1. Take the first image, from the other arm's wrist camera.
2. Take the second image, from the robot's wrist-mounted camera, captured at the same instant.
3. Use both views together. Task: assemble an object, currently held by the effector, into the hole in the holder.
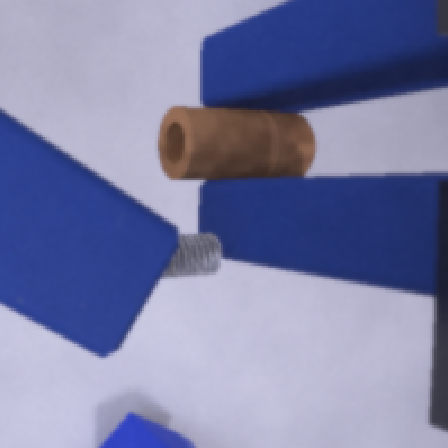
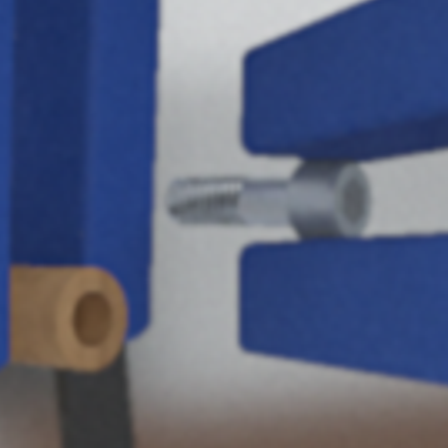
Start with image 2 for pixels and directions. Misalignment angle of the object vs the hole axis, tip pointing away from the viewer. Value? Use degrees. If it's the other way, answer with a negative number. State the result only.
-1.3
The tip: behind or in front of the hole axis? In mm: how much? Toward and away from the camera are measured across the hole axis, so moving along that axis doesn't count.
14.5 mm behind
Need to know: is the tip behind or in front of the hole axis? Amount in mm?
14.5 mm behind
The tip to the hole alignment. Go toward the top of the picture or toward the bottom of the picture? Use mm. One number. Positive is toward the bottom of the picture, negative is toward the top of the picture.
+13.8
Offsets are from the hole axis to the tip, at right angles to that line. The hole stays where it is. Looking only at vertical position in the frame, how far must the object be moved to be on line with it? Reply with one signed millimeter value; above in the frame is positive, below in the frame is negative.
-13.8 mm
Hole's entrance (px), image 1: (174, 142)
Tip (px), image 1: (212, 253)
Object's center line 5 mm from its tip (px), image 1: (181, 256)
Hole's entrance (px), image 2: (92, 319)
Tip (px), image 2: (179, 201)
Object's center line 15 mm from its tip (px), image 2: (283, 201)
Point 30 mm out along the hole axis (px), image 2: (318, 332)
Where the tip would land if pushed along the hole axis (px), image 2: (178, 201)
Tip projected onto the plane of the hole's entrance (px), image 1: (214, 253)
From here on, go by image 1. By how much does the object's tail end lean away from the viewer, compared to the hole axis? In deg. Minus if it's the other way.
+1.0
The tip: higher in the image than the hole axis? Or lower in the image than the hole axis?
Lower
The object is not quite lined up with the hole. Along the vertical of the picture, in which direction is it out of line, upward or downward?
Downward
